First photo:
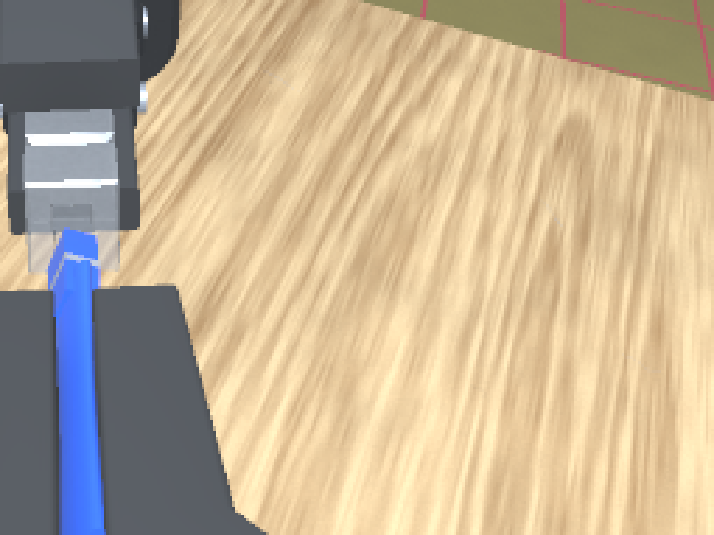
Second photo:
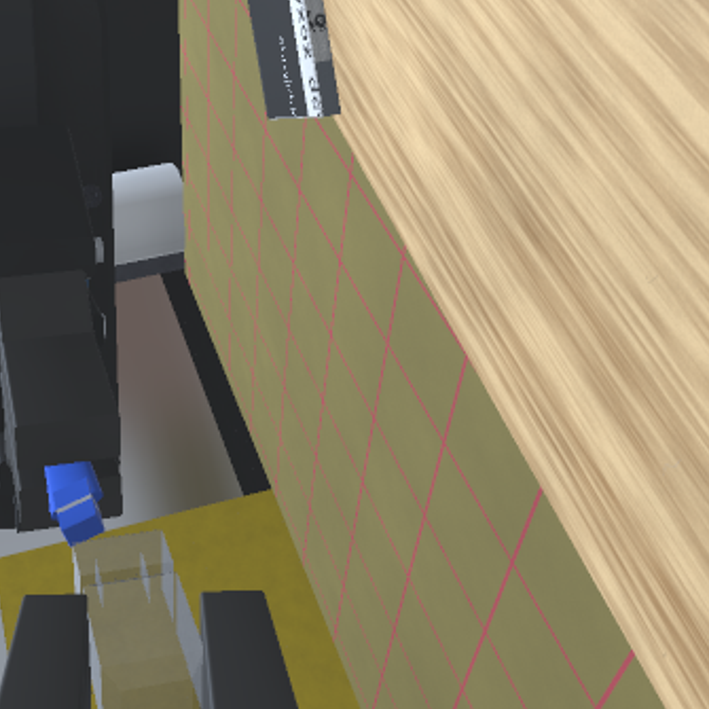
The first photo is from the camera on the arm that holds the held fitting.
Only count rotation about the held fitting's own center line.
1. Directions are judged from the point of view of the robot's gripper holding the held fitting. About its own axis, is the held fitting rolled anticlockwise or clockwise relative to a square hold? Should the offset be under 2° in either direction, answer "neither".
clockwise
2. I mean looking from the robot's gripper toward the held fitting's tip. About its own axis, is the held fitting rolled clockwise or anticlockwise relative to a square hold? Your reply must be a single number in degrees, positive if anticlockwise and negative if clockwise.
-21
